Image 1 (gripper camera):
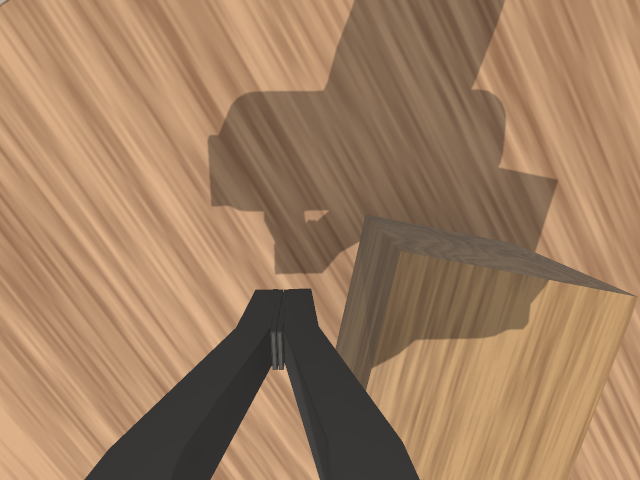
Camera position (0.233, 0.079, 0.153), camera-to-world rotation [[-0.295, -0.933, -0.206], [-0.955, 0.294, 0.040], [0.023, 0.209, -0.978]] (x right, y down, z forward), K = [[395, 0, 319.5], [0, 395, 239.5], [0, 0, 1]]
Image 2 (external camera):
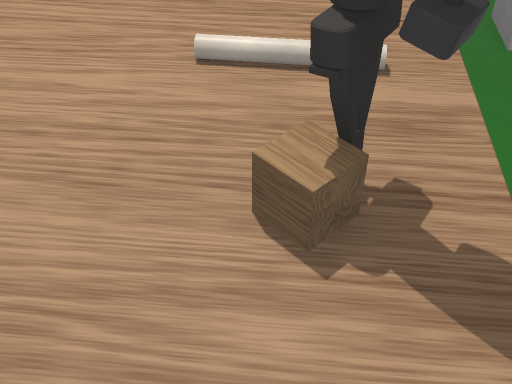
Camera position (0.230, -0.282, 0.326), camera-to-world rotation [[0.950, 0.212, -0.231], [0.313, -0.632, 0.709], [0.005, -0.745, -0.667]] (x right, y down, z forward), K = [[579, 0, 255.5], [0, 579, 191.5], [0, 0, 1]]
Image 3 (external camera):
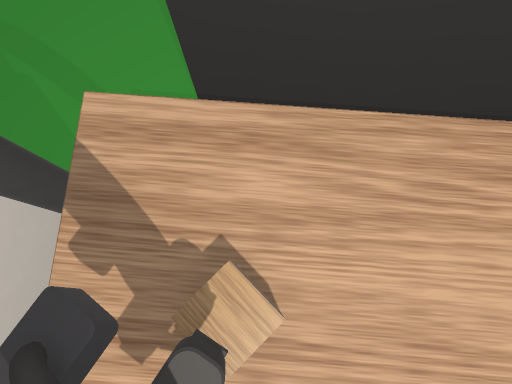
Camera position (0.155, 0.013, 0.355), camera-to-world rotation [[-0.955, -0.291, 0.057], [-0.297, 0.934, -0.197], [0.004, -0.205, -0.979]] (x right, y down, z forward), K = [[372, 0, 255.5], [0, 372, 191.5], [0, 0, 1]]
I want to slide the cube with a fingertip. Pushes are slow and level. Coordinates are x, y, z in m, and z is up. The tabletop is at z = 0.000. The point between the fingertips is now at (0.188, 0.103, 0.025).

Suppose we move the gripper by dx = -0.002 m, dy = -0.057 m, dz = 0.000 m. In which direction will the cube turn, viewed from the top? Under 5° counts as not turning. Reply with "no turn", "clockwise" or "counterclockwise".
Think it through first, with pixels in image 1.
The push goes from (283, 305) to (446, 261).
In image 1, it goes mostly right.
The center of mass is at (447, 333). Projected to the push's height, it's at (441, 326).
The push's line passes above the center of mass.
Pushing right, above the center of mass, turns it clockwise.
Answer: clockwise

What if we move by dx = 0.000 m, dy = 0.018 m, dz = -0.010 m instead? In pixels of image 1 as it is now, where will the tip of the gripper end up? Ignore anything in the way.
(240, 308)

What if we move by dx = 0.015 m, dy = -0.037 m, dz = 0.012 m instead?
(380, 239)

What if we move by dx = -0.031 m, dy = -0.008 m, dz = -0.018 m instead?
(329, 352)

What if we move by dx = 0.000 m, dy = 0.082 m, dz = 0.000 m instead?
(62, 371)
